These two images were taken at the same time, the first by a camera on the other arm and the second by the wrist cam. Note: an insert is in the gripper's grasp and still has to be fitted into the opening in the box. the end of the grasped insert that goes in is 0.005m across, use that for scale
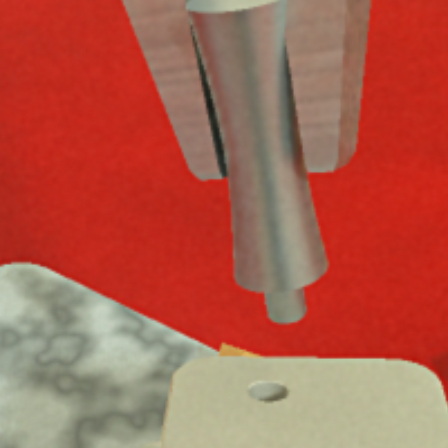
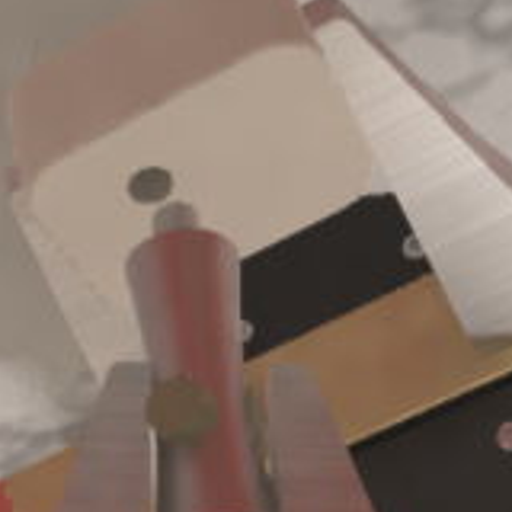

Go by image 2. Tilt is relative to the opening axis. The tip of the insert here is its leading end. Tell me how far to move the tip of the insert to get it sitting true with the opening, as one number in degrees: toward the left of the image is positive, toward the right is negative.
8°

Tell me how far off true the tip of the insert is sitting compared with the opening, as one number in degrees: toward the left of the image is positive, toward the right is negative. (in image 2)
-8°

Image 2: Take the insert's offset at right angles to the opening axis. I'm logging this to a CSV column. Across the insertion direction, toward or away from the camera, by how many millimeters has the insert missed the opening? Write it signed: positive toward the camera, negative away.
3.4

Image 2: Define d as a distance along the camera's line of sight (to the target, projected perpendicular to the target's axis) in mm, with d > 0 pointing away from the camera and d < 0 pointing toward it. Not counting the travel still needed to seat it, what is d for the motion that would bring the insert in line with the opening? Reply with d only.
3.4

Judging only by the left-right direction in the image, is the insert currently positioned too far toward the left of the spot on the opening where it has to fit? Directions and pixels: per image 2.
No

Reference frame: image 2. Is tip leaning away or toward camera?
toward

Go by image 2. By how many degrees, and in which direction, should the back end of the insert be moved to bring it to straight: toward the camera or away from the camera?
6°, toward the camera
